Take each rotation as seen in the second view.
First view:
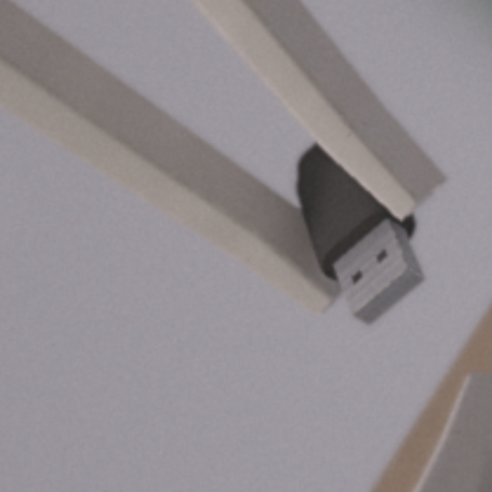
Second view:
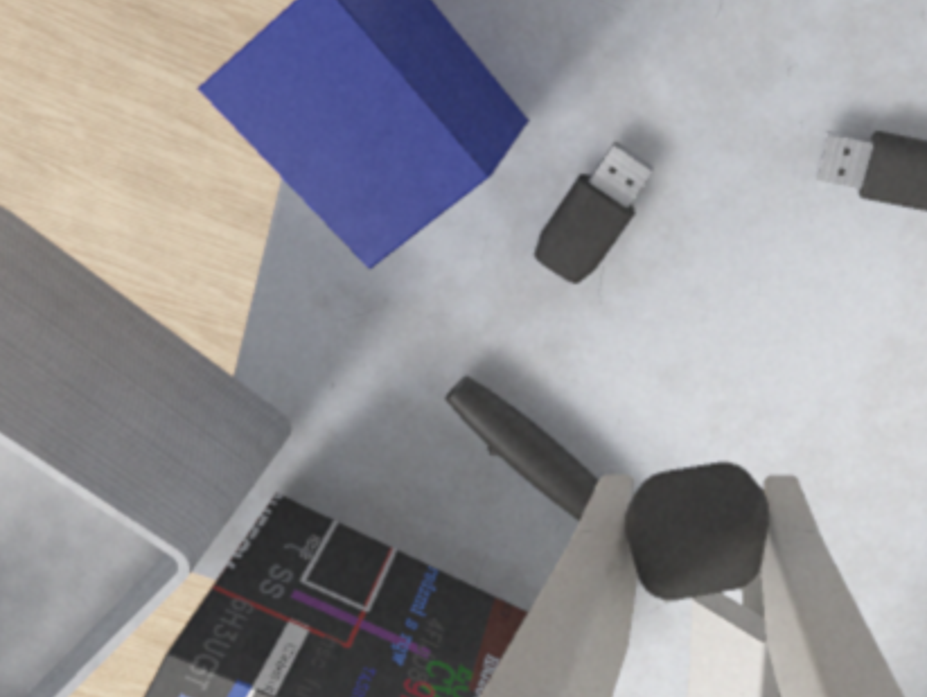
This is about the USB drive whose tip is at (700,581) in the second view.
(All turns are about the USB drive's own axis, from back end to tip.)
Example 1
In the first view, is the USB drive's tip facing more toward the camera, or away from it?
Toward
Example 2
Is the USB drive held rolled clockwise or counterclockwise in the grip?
Counterclockwise
